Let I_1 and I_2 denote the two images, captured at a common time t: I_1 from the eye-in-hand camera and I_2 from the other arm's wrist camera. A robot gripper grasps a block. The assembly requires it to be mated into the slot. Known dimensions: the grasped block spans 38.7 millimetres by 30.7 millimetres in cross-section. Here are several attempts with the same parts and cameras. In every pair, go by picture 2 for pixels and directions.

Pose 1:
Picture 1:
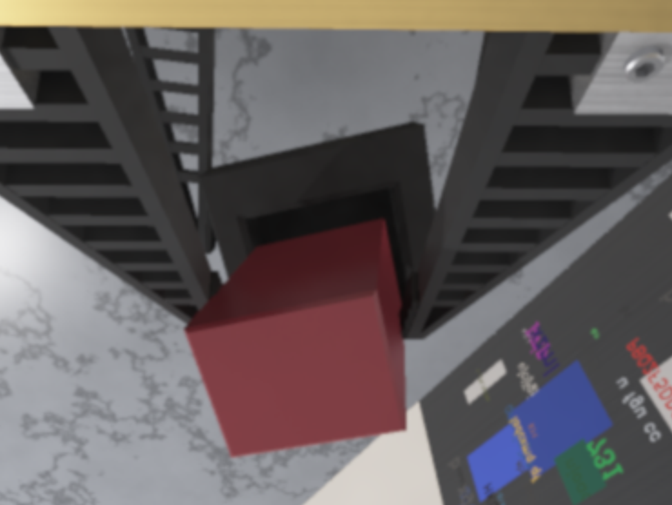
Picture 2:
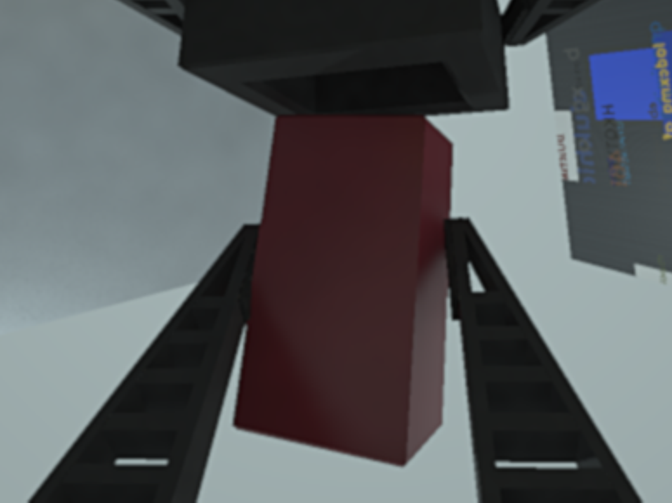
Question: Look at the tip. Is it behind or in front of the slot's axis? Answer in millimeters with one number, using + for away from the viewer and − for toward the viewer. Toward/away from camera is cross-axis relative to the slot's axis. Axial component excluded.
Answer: +3.1

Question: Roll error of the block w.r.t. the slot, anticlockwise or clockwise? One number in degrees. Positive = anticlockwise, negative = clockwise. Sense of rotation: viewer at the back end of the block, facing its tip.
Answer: +2

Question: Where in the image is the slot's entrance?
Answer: (366, 97)

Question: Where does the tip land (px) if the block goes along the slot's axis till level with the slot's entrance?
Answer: (368, 100)

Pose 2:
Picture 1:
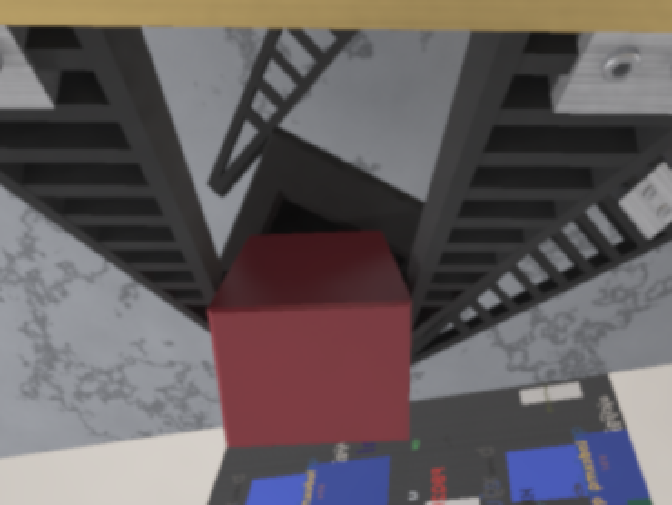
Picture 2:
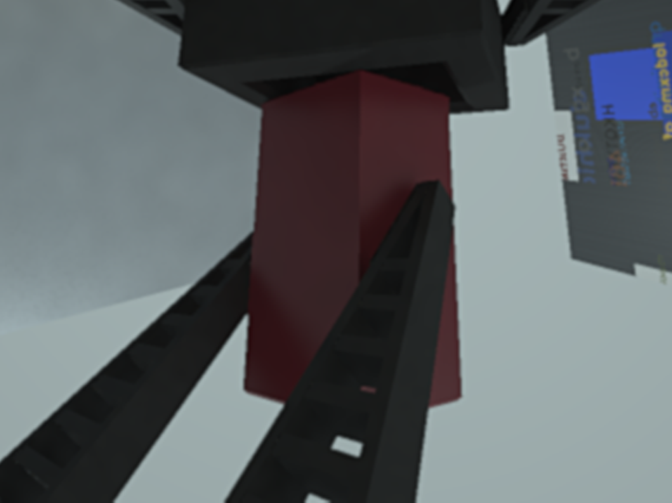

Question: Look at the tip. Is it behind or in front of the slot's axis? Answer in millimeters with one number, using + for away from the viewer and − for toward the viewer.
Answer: +0.2

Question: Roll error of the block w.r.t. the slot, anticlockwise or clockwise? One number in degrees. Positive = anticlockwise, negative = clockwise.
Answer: +28

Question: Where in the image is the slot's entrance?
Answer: (366, 97)

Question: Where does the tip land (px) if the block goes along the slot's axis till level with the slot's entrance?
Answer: (353, 97)
